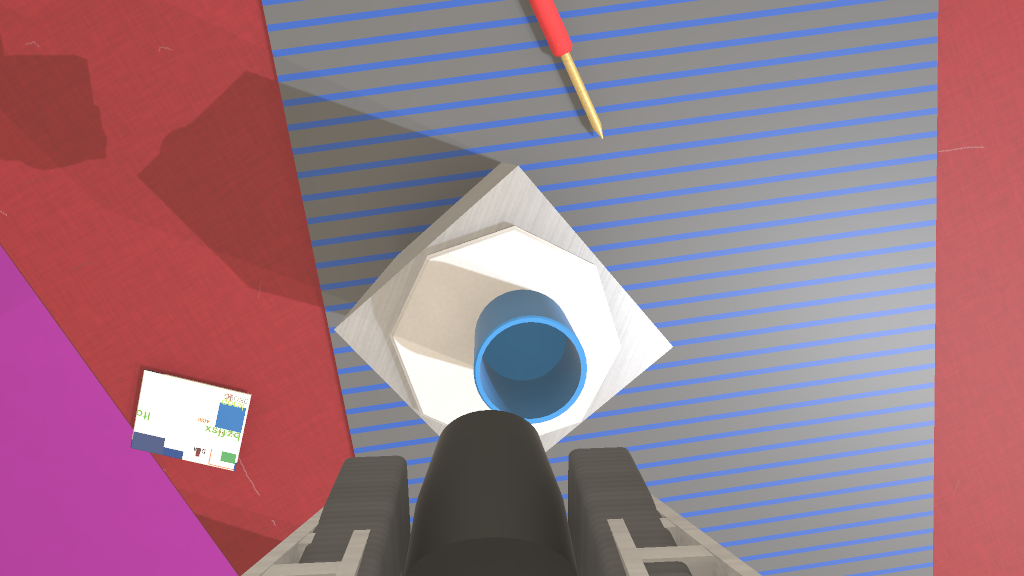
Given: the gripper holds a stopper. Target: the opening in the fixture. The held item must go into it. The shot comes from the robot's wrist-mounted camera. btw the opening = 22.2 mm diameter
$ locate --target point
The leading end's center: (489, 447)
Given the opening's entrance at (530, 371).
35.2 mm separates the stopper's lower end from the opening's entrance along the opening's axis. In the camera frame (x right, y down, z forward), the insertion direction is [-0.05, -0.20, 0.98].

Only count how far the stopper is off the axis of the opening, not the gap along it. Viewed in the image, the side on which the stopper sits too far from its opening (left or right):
Left
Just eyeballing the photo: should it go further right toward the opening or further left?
It should go further right.
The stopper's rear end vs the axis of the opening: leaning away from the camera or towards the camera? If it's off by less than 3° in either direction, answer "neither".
away
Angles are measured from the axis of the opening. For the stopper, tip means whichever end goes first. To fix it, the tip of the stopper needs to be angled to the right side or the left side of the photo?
It needs to be angled to the left side.
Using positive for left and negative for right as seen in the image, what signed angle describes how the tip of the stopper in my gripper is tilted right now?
-3°
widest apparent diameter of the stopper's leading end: 103 px
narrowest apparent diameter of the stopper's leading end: 71 px
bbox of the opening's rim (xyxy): [479, 322, 581, 418]
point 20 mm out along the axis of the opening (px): (539, 407)
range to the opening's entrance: 13.6 cm
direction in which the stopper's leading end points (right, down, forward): [-0.04, -0.56, 0.83]
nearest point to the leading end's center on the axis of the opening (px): (547, 444)
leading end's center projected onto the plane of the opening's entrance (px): (486, 373)
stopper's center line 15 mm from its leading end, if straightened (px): (490, 496)
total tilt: 22°
